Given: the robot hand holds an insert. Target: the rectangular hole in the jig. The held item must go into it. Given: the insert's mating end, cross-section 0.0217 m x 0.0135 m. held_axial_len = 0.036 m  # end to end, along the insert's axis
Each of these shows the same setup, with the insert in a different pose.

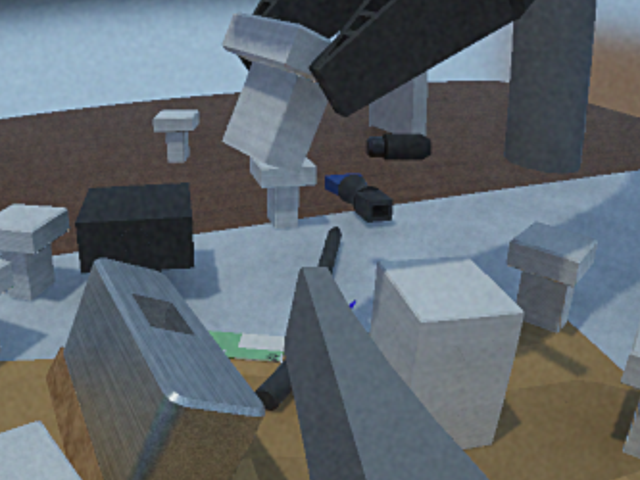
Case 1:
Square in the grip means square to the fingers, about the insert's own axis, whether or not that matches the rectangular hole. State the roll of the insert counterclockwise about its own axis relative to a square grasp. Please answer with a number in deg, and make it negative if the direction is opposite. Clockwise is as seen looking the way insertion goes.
0.0

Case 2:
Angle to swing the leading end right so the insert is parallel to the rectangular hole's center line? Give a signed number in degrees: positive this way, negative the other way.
0.7
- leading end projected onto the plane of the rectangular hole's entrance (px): (195, 319)

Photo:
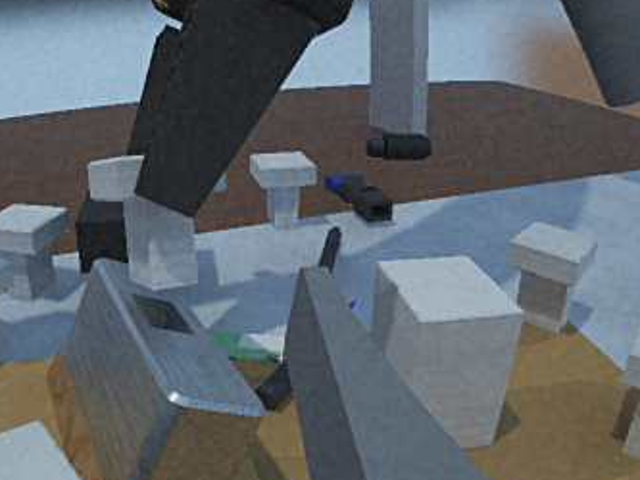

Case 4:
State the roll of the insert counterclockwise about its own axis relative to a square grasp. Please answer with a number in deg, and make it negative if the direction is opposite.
10.3

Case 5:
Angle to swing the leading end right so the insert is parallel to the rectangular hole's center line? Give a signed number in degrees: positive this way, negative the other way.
-25.5
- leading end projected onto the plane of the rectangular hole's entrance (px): (153, 305)

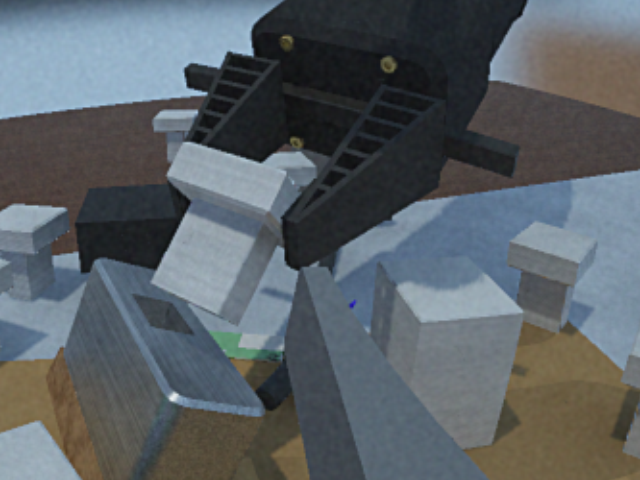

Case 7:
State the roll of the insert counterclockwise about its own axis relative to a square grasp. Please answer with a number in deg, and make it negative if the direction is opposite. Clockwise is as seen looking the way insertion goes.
0.0

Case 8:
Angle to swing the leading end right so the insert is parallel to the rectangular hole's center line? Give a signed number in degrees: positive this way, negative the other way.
5.2
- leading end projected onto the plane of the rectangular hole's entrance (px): (177, 345)

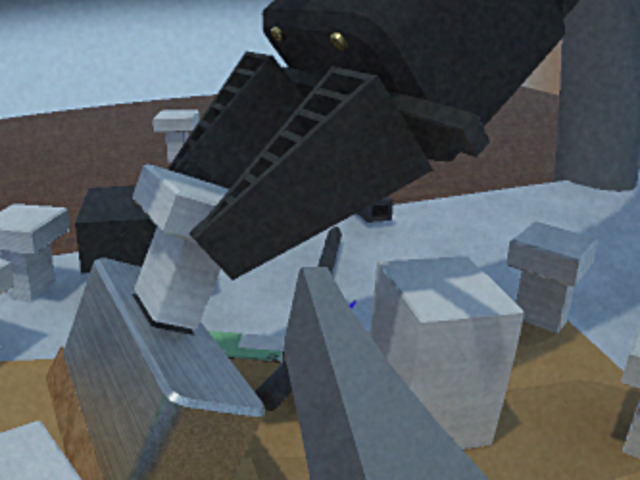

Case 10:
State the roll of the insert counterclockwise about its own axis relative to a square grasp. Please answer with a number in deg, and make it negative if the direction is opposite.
0.0

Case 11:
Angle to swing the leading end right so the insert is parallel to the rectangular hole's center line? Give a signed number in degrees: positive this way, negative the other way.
0.0
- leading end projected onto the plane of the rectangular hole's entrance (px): (162, 313)

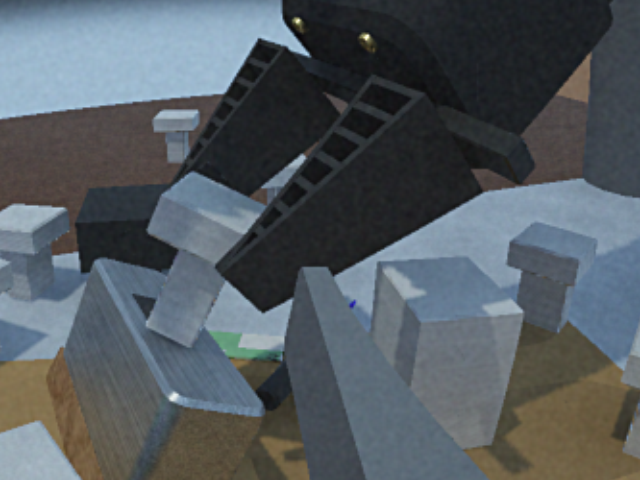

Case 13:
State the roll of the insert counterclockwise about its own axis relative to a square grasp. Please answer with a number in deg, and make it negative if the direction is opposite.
-31.5

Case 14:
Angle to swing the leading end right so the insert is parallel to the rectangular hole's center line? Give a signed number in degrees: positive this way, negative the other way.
2.9
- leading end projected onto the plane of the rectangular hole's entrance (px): (175, 329)

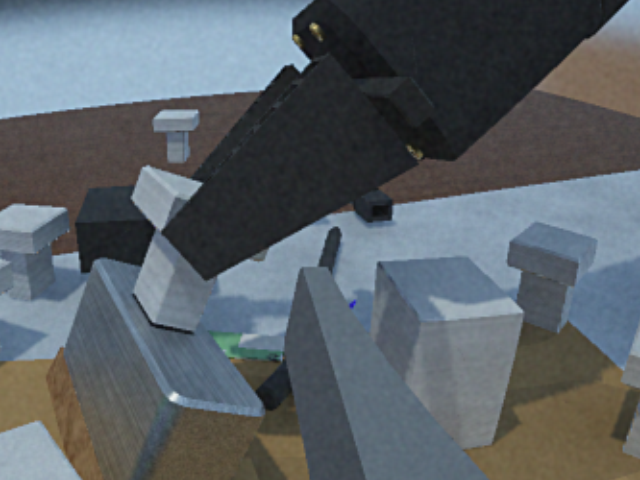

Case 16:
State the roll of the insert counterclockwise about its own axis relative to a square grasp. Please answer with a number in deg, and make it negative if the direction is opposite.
22.0

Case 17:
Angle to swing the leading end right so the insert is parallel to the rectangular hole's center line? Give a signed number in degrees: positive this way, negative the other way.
0.0
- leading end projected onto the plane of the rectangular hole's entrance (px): (161, 313)
